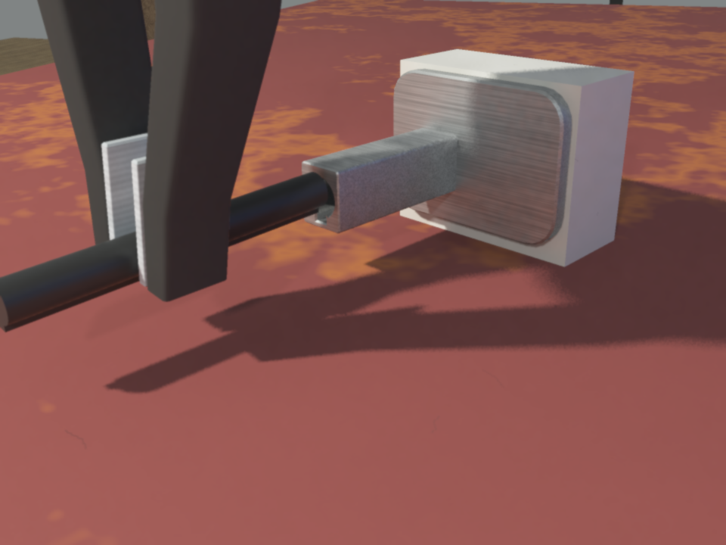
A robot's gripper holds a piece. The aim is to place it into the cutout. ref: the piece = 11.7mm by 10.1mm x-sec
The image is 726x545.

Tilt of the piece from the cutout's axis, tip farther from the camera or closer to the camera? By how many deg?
Closer, 2 degrees
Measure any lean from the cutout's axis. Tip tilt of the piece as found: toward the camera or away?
As found, the tip is tilted 2° toward the camera.
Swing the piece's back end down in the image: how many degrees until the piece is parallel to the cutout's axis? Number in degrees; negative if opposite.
-2
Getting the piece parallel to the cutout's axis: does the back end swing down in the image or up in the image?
Up
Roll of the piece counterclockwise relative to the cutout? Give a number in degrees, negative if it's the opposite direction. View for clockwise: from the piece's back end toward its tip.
-7
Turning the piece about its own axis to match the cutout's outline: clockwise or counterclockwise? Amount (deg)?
Counterclockwise, 7 degrees
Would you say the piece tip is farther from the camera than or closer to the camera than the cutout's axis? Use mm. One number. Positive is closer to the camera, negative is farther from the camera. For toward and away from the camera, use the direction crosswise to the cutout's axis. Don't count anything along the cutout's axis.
2.7
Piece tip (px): (315, 189)
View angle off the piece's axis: 53 degrees
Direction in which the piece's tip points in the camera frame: [0.72, -0.33, 0.61]
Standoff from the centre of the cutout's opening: 2.7 mm
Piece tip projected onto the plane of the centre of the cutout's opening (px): (322, 187)
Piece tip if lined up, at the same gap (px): (312, 199)
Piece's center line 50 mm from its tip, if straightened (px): (160, 238)
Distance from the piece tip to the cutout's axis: 3.7 mm
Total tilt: 3 degrees
